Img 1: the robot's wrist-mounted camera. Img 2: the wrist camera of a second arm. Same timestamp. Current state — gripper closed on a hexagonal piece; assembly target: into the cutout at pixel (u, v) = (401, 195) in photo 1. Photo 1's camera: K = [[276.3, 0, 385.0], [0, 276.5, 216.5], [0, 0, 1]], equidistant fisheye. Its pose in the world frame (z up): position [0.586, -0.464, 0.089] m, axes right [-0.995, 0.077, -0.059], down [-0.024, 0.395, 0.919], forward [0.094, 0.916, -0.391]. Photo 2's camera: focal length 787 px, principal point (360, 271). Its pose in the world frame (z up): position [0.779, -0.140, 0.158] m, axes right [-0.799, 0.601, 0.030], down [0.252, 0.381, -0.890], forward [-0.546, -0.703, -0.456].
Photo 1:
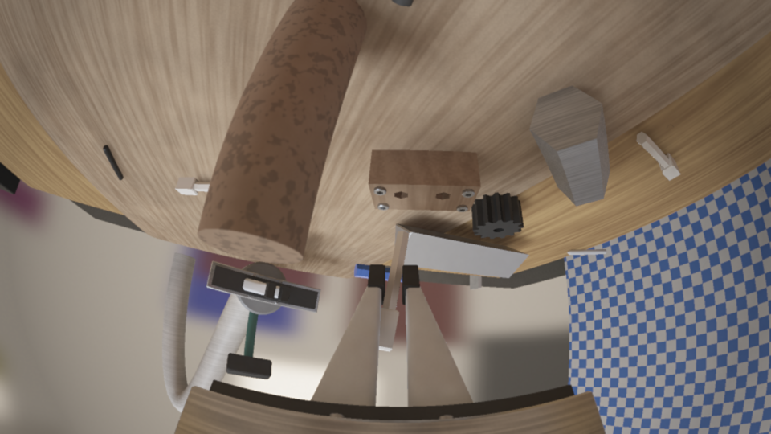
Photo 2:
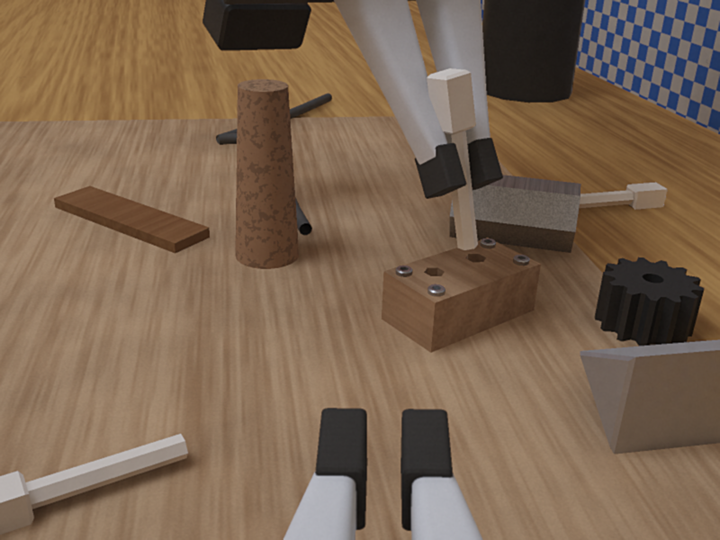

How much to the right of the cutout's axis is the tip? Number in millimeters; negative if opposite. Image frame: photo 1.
2
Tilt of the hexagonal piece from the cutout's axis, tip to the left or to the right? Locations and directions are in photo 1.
Right
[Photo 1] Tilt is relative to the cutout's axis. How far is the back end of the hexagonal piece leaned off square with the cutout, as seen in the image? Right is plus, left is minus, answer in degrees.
-7°
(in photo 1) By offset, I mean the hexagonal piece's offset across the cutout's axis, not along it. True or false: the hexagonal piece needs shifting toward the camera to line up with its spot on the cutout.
True
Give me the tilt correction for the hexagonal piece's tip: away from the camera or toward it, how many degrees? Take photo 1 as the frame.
Toward the camera, 8°
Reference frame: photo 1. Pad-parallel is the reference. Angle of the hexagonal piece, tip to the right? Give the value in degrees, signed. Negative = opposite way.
10
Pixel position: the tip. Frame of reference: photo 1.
(403, 234)
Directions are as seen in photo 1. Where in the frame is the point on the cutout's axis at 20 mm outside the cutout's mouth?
(399, 230)
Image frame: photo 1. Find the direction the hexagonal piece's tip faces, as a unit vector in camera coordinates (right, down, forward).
[0.19, -0.84, 0.51]
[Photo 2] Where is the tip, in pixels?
(467, 246)
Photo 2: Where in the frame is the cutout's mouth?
(434, 272)
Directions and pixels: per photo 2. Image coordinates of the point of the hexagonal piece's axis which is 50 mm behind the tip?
(452, 110)
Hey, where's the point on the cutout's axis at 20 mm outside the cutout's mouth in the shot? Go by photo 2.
(438, 224)
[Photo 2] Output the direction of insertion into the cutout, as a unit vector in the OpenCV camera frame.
[-0.03, 0.89, 0.46]
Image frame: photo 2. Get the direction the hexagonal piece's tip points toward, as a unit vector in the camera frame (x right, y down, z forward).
[0.16, 0.90, 0.41]
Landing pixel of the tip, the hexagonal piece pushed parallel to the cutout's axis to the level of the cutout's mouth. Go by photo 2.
(463, 285)
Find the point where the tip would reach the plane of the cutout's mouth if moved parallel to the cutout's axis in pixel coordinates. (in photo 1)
(404, 207)
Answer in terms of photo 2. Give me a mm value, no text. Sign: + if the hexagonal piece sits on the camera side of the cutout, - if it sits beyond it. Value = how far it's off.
9
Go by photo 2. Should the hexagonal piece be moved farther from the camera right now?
Yes
